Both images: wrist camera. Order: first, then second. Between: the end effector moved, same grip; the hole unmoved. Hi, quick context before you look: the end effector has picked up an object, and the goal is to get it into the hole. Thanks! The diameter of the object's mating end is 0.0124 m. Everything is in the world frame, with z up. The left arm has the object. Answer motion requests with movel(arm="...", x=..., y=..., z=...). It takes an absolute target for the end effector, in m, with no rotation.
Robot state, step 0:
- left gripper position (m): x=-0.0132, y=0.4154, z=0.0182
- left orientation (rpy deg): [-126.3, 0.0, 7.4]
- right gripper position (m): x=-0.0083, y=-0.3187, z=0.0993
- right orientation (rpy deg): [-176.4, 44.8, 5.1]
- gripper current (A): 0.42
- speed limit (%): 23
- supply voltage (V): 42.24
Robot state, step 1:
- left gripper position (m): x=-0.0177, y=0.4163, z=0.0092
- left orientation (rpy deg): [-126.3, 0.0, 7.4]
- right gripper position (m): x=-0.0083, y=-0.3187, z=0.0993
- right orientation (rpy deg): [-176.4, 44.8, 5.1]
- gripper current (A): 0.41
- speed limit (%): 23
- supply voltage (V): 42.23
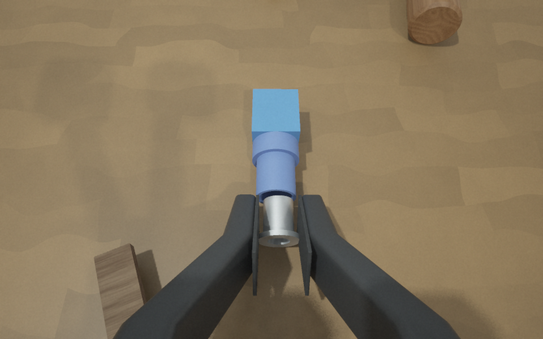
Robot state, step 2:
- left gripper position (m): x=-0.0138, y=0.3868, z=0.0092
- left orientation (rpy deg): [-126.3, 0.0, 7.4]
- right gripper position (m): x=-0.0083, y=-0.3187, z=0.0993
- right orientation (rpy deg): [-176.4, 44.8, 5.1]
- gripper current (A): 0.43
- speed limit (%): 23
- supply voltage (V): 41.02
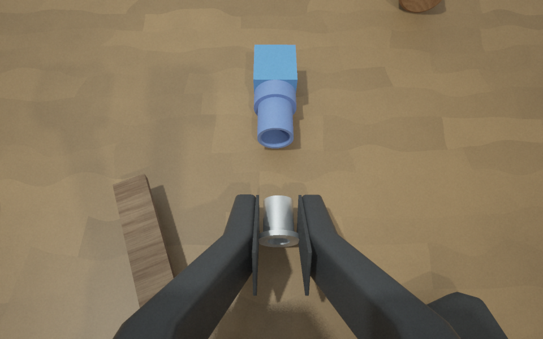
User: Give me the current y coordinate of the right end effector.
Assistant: -0.3187 m

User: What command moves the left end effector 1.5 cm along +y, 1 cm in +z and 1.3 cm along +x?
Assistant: movel(arm="left", x=-0.0008, y=0.4018, z=0.0192)
